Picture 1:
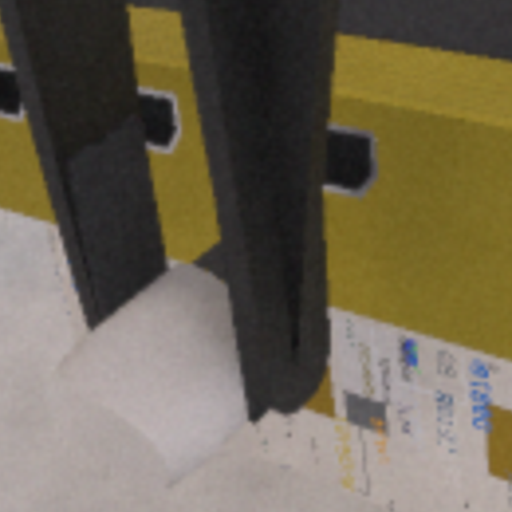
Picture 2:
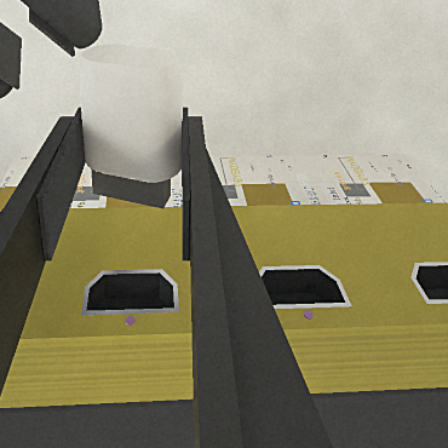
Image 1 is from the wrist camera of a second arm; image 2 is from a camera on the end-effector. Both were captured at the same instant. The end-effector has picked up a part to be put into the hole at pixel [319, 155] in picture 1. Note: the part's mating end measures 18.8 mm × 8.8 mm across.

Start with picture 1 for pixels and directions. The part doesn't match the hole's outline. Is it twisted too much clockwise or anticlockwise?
clockwise
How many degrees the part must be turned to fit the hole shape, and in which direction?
21° counterclockwise
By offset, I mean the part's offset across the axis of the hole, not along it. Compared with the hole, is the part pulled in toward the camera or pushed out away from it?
Pushed out
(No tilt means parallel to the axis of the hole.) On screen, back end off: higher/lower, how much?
Lower, 4°
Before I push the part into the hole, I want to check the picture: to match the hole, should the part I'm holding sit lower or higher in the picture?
higher
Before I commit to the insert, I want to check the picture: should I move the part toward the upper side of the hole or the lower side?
Move it toward the upper side in the picture.
